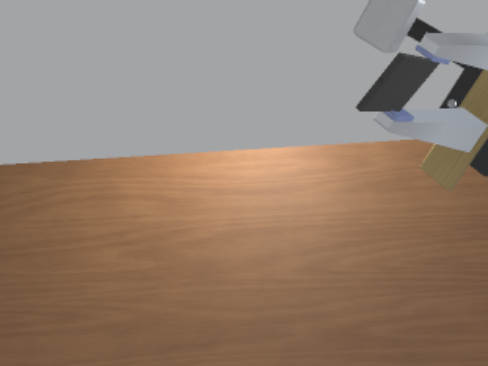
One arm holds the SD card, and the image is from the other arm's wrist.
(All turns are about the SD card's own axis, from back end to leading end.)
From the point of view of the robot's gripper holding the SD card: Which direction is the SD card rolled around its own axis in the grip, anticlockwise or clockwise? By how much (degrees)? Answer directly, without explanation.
8° anticlockwise
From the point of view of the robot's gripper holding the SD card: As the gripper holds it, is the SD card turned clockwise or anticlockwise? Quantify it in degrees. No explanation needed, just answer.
8° anticlockwise
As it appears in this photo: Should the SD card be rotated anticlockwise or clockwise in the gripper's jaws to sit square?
Anticlockwise
